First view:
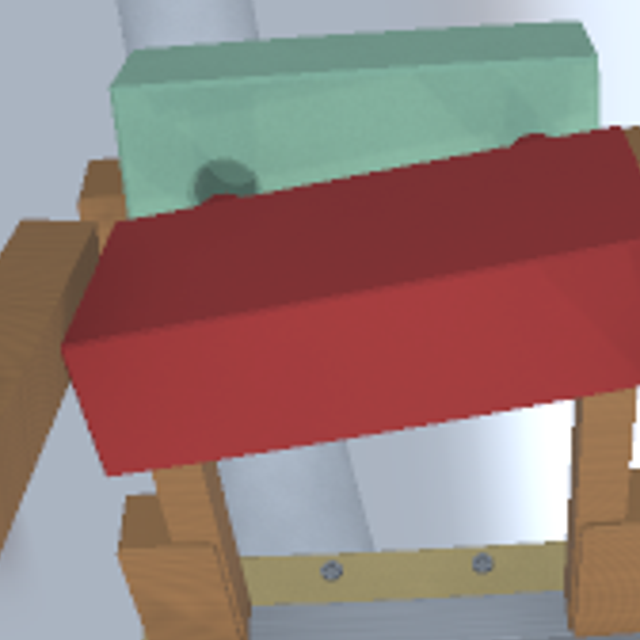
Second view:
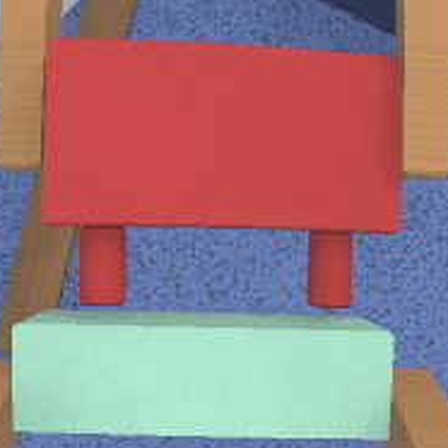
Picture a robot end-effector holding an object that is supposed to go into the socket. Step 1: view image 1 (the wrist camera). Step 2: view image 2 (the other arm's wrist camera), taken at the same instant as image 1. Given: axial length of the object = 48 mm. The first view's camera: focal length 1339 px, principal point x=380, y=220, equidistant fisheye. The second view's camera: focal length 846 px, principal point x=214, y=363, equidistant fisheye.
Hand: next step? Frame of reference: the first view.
Roll the object 8 degrees clockwise, as seen from its rear end. Then push it straight in.
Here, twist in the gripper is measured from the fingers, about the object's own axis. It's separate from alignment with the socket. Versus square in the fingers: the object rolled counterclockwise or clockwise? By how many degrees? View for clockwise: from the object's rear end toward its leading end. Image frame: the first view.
14 degrees counterclockwise
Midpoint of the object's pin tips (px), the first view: x=379, y=190
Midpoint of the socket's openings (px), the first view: x=379, y=184
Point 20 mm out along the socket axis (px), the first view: x=377, y=244
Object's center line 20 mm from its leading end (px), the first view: x=377, y=252
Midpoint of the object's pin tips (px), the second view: x=217, y=305
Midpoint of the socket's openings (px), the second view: x=217, y=320
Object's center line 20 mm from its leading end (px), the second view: x=220, y=199
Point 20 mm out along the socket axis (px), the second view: x=220, y=214
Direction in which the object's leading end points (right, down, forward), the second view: [-0.02, 0.99, 0.15]
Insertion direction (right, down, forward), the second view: [-0.02, 0.99, 0.15]
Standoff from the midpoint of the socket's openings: 2.8 mm
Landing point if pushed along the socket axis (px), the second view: x=217, y=320
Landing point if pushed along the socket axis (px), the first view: x=379, y=183
